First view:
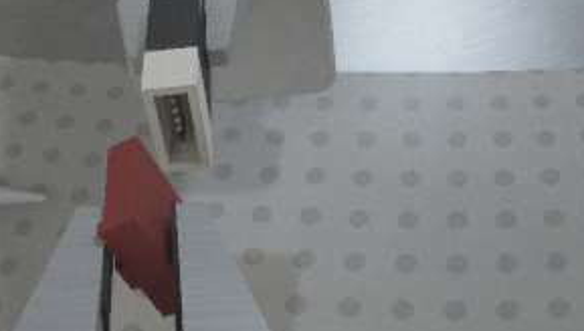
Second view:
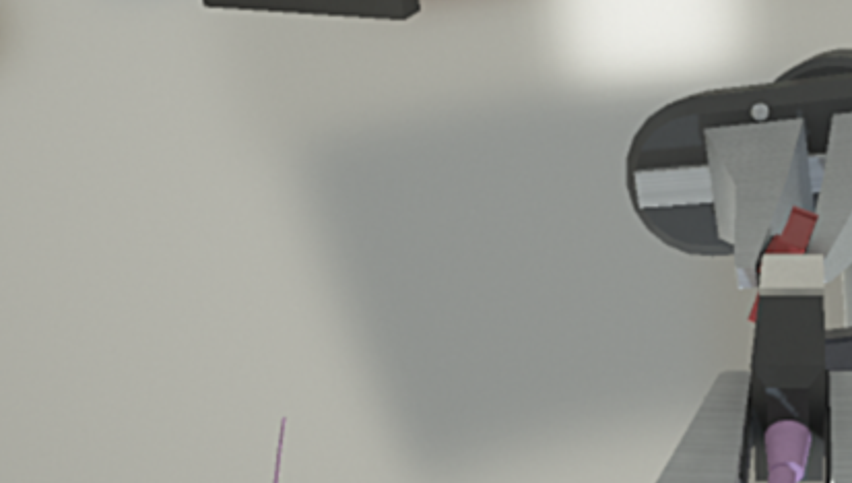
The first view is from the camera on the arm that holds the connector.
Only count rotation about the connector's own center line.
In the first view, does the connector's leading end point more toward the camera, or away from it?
away

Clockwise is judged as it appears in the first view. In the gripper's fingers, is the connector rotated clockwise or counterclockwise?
counterclockwise

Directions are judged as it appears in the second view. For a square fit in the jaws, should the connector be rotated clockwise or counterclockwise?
counterclockwise

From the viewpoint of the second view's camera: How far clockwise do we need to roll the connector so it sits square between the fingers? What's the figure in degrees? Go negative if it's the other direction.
-27
